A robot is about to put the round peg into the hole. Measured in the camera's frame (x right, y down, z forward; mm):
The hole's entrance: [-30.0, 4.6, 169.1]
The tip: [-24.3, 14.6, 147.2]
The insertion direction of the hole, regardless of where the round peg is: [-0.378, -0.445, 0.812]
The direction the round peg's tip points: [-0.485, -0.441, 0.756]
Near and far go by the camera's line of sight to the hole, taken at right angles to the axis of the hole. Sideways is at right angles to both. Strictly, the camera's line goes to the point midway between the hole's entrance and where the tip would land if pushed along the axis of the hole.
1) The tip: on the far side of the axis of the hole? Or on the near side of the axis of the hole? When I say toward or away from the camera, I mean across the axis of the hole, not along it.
near side

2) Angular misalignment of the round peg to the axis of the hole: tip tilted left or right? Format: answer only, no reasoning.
left

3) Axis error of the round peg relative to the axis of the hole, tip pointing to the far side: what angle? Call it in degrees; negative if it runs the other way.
-3

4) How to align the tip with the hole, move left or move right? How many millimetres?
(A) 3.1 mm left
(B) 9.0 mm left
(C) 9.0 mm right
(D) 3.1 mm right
D
